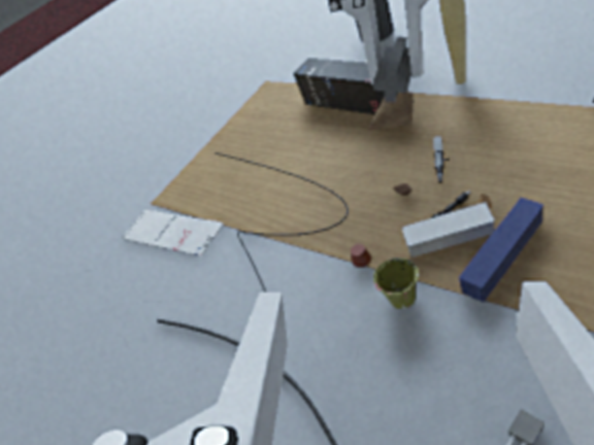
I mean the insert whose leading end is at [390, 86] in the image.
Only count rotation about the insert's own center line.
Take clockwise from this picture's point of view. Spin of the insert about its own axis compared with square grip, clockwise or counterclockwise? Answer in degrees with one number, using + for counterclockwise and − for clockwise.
-14

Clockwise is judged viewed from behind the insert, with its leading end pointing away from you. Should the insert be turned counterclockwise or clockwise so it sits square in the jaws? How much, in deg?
Clockwise, 14 degrees

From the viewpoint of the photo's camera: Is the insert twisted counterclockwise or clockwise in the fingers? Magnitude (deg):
Clockwise, 14 degrees

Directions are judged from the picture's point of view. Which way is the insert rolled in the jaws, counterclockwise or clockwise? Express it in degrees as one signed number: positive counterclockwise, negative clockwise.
-14
